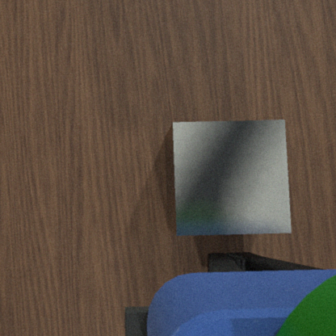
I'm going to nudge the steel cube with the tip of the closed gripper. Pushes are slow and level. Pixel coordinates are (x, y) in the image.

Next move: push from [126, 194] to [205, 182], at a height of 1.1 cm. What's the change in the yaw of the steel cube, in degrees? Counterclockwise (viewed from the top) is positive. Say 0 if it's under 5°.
0
